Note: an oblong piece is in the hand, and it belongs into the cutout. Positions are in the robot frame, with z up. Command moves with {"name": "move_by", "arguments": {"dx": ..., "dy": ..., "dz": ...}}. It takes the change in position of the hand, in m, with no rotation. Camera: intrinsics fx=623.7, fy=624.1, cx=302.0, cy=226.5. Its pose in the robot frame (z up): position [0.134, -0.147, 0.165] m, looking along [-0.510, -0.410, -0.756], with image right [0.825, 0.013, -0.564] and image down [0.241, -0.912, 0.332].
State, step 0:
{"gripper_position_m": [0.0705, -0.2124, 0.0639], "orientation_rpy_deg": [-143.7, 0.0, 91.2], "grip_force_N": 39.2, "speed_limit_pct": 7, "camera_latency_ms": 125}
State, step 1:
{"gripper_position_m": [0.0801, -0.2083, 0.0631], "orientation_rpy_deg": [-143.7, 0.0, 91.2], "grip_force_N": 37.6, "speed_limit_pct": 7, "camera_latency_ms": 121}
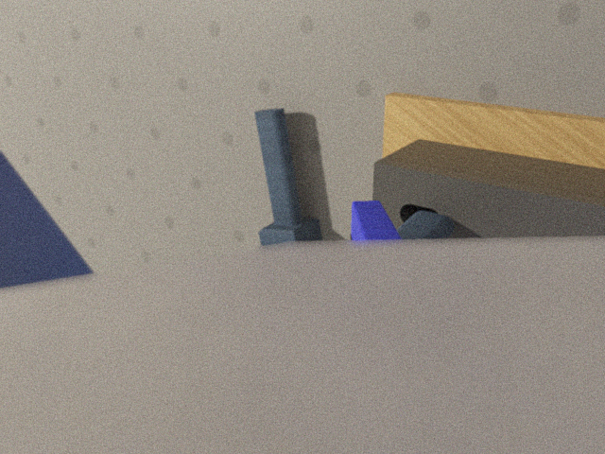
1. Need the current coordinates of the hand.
[0.0801, -0.2083, 0.0631]
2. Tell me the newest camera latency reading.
121 ms
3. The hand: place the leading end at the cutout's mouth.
{"name": "move_by", "arguments": {"dx": -0.0037, "dy": 0.0006, "dz": -0.0004}}
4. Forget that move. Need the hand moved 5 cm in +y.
{"name": "move_by", "arguments": {"dx": 0.0000, "dy": 0.0500, "dz": 0.0000}}
